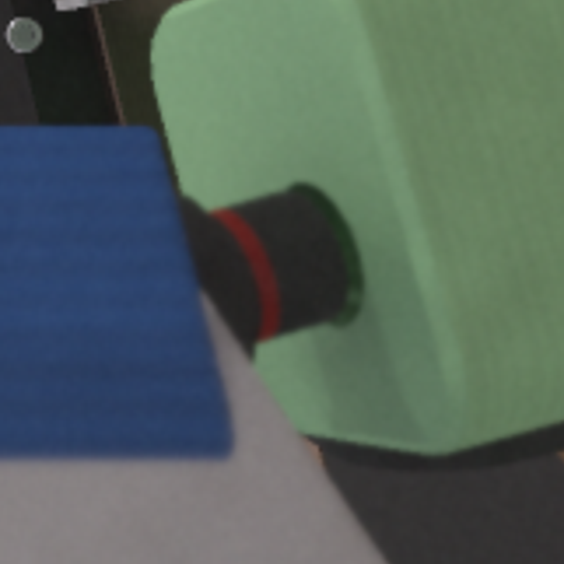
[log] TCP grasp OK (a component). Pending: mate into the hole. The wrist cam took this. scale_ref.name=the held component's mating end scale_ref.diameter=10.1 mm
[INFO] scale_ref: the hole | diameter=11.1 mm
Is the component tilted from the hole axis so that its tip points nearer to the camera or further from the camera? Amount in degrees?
Nearer, 1°

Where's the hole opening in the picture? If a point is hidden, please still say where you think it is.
[318, 254]

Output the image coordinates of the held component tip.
[308, 254]

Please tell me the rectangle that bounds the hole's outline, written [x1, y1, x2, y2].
[276, 181, 364, 327]

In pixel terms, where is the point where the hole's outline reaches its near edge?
[356, 244]

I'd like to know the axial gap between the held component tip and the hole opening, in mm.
1.0 mm

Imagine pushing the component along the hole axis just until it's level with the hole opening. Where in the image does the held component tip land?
[319, 251]

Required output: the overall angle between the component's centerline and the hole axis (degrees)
2°
